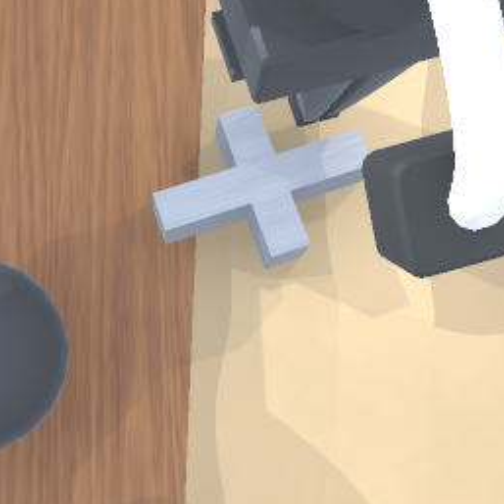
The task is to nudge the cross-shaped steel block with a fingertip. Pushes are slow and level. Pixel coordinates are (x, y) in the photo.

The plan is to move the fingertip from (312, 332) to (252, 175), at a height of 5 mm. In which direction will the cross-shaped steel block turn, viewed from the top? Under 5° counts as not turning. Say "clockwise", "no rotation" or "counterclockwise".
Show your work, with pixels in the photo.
In the photo, it goes mostly up.
The center of mass is at (260, 187). Projected to the push's height, it's at (258, 191).
The push's line passes through the center of mass.
Pushing up, through the center of mass, slides it with almost no turn.
Answer: no rotation
